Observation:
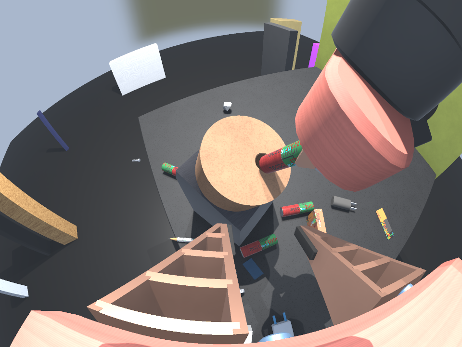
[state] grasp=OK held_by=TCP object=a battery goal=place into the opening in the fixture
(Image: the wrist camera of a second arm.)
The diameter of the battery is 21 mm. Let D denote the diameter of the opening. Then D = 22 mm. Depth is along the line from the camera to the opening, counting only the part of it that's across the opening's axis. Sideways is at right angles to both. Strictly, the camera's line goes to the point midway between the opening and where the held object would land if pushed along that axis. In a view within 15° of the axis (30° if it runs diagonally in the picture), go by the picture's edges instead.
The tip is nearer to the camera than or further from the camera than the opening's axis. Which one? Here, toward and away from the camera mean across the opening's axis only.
nearer
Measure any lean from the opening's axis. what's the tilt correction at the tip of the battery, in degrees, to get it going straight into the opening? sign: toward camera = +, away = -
-3.6°
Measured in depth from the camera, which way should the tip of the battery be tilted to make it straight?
Away from the camera
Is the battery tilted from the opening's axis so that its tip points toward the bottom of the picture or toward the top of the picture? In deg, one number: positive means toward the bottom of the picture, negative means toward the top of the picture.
-11.4
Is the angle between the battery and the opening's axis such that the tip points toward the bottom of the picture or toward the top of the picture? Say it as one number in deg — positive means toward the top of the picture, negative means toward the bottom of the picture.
11.4
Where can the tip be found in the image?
[266, 164]
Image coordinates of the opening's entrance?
[264, 162]
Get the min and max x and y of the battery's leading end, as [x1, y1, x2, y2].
[259, 155, 273, 173]
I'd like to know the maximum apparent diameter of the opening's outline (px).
19 px
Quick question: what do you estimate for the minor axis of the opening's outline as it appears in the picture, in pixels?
15 px
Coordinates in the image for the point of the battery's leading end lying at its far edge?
[271, 160]
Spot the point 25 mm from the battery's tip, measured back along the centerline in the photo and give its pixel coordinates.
[280, 159]
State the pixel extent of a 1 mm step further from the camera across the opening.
0.7
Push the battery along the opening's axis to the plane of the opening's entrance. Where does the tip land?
[264, 166]
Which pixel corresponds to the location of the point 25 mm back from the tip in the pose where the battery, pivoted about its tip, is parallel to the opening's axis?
[277, 156]
